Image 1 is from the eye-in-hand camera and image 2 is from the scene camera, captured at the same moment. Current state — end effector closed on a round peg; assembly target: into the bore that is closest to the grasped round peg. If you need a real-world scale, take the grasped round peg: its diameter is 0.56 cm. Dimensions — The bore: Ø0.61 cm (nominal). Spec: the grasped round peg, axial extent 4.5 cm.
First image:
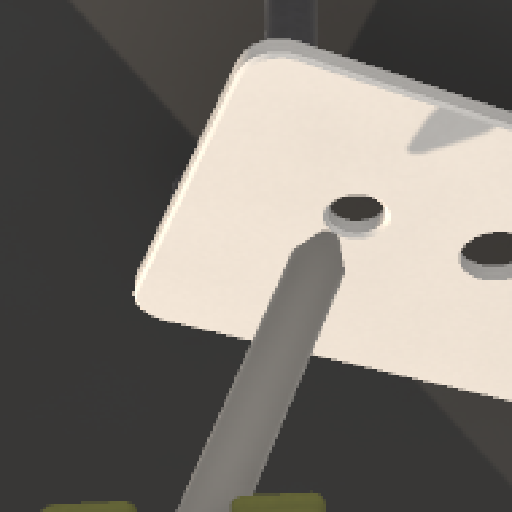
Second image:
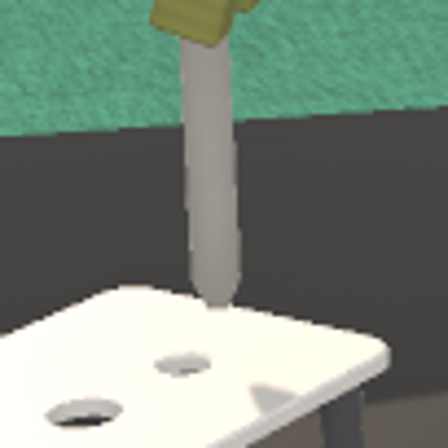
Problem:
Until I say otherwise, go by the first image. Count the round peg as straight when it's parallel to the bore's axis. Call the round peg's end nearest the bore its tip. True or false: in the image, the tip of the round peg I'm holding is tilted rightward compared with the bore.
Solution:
True
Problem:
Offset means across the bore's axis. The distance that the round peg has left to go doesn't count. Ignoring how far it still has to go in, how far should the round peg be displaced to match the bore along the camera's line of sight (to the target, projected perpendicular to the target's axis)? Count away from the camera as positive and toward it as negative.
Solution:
+3.6 mm
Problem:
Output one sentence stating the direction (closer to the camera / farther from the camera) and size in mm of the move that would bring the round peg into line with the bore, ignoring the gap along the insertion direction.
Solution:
Move it 3.6 mm farther from the camera.
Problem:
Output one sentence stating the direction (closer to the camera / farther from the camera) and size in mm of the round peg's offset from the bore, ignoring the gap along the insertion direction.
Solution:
The round peg is 3.6 mm closer to the camera.
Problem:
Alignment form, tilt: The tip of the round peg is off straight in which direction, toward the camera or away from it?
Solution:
The tip is off straight by 5° toward the camera.
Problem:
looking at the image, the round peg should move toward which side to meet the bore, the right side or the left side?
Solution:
the right side
